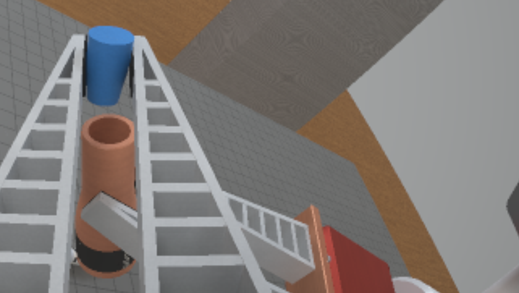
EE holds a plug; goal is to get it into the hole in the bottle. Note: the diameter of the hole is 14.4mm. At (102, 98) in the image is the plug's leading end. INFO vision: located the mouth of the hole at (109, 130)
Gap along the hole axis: 11.0 mm
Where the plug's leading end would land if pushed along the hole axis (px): (102, 124)
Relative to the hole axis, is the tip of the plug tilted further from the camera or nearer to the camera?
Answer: Nearer
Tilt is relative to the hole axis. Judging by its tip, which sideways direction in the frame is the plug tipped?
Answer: Left
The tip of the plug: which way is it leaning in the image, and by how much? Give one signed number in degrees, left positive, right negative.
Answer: 6.3°
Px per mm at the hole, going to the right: 3.0
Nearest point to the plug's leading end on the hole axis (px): (109, 104)
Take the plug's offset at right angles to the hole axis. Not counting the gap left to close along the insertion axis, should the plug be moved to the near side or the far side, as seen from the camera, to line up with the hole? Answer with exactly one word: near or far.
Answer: near
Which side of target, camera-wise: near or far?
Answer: Far.
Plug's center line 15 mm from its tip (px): (108, 57)
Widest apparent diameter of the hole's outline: 43 px
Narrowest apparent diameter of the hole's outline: 27 px
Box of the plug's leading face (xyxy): [86, 90, 118, 106]
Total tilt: 9.0°
